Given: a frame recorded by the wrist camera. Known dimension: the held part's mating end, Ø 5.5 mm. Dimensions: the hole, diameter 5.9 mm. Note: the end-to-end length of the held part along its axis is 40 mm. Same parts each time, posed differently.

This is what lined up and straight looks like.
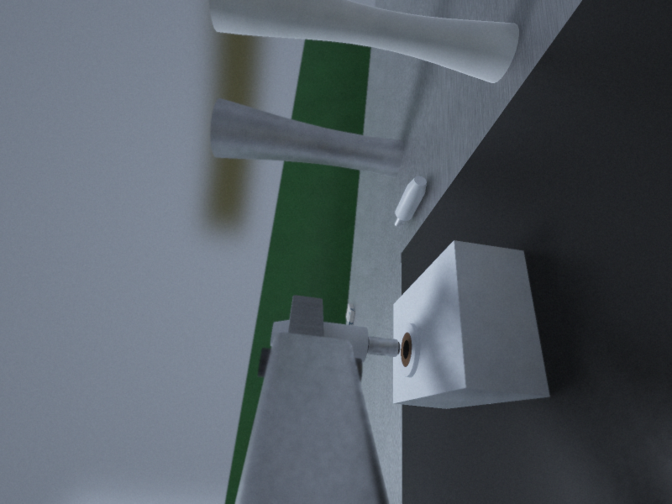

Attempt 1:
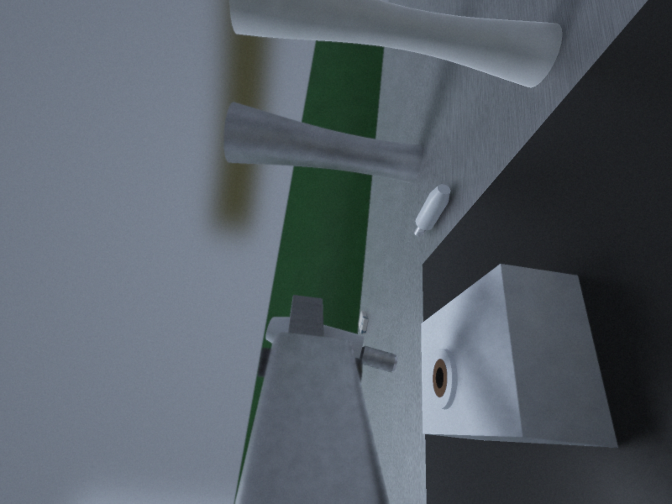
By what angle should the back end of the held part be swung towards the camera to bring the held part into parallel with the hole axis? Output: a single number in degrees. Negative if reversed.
+9
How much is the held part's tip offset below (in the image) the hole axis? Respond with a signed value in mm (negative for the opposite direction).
-2.3
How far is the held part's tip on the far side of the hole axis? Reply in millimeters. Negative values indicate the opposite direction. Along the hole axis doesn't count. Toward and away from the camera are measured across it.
+3.0
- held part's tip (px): [395, 364]
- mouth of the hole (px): [439, 377]
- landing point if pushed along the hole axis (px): [436, 369]
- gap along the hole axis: 12.5 mm

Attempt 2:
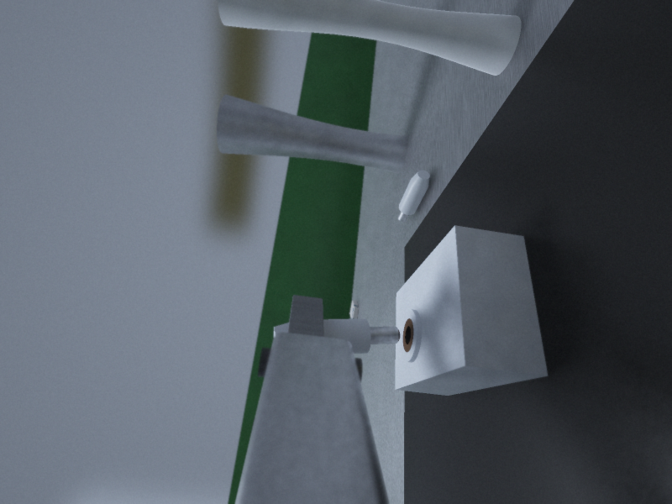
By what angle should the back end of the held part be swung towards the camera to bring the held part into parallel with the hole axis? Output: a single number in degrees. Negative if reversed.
-6
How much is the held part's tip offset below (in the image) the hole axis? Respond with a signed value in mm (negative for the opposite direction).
+0.3
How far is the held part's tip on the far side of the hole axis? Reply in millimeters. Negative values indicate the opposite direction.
+1.8
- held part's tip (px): [397, 334]
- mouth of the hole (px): [408, 335]
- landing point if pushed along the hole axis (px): [406, 335]
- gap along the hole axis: 2.8 mm

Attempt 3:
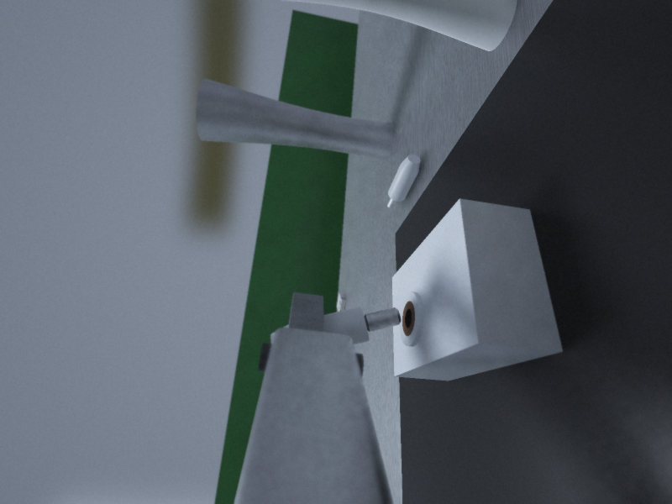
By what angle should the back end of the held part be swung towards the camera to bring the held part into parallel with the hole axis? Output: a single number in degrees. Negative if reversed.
+10
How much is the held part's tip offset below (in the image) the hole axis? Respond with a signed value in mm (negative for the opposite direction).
-0.6
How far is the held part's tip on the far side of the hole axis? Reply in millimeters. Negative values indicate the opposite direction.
+1.1
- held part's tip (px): [399, 315]
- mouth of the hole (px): [408, 318]
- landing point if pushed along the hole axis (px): [407, 316]
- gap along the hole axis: 2.6 mm

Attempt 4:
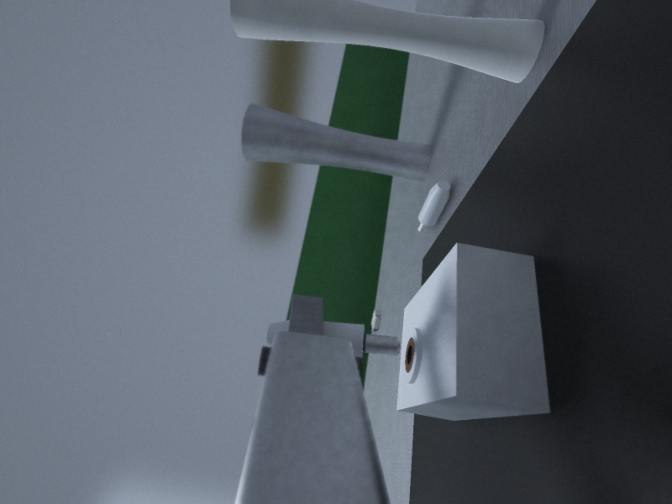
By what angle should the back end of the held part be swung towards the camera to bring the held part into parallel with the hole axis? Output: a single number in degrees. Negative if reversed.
+7
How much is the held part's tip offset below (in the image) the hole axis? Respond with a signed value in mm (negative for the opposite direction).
-1.9
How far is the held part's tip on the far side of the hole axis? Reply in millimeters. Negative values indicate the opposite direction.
-3.7
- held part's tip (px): [399, 346]
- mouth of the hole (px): [409, 354]
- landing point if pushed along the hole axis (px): [413, 348]
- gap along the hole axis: 4.1 mm

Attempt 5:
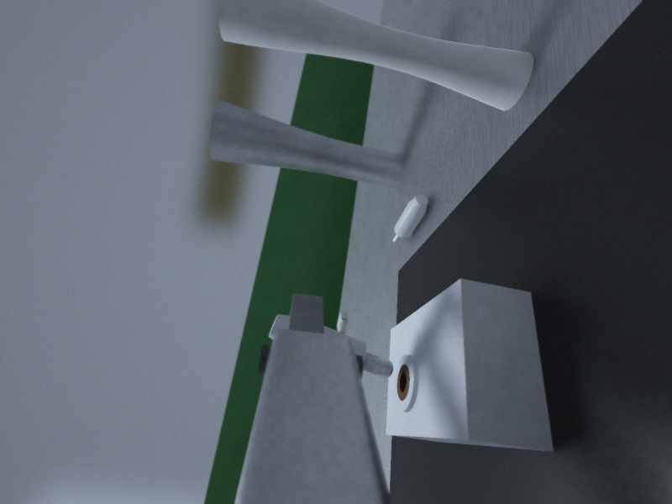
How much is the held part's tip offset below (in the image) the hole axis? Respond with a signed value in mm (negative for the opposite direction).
-2.8
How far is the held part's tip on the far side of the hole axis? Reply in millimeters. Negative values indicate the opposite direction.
+3.0
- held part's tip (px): [390, 370]
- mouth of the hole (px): [403, 382]
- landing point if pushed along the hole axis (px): [400, 372]
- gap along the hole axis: 3.4 mm

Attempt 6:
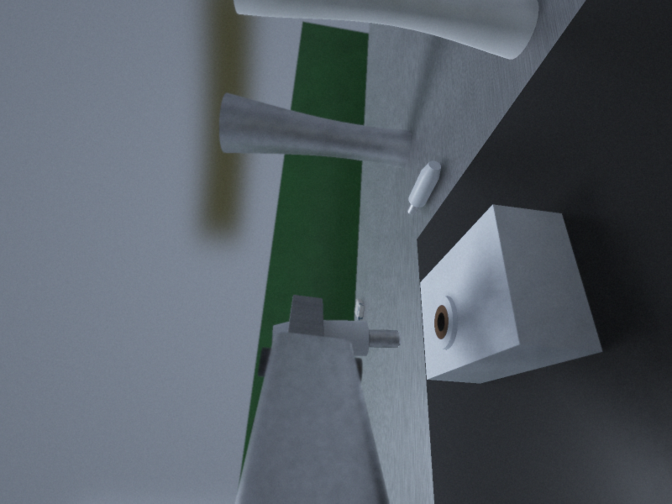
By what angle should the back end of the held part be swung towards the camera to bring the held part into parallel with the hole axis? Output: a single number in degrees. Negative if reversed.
0
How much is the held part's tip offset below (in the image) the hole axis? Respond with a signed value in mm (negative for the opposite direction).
+6.4
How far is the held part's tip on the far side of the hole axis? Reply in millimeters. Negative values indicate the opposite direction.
+3.9
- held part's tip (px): [399, 338]
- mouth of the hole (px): [441, 321]
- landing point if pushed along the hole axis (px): [435, 341]
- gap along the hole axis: 12.1 mm

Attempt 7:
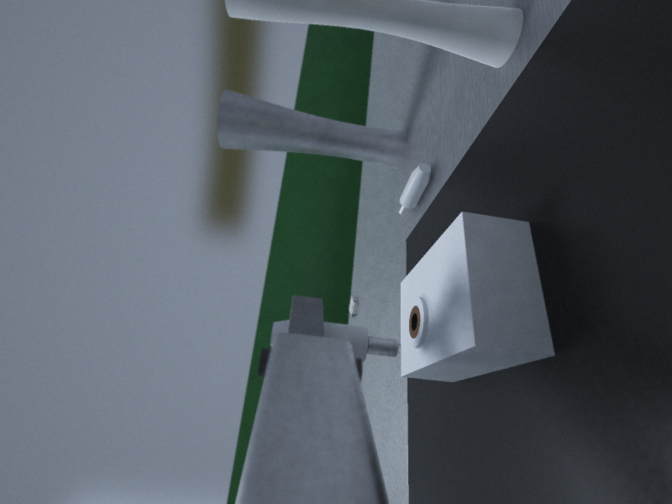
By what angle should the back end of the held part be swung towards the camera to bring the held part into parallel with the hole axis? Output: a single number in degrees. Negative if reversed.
0
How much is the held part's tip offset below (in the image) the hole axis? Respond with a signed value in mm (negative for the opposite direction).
+8.9
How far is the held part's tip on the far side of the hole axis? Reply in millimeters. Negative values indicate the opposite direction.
-1.8
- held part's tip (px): [398, 348]
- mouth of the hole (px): [414, 321]
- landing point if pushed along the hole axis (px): [414, 350]
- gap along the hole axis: 5.3 mm
